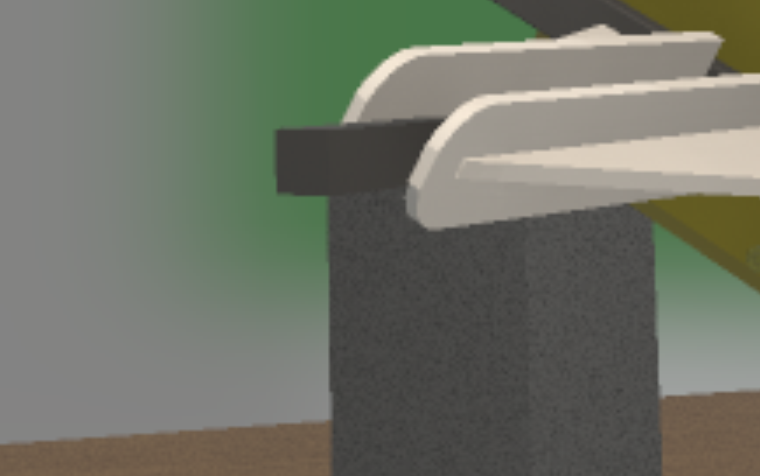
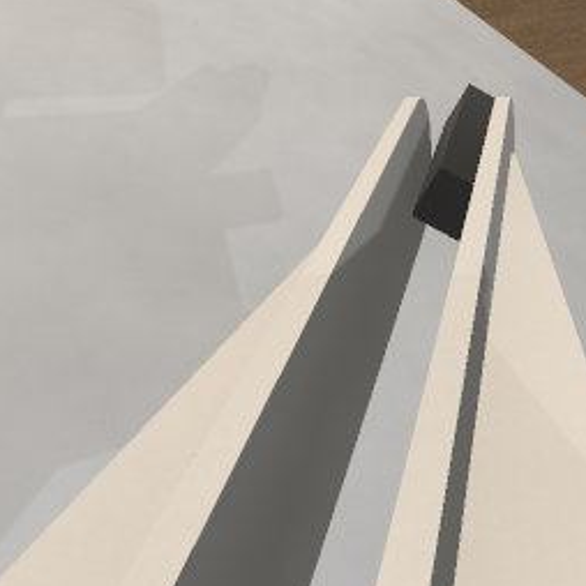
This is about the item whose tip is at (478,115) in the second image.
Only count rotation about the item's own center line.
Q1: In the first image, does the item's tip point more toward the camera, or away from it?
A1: Toward
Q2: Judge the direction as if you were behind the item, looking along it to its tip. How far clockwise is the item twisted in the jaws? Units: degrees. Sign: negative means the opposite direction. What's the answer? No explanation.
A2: 31.3
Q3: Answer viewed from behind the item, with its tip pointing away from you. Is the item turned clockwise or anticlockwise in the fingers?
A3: Clockwise
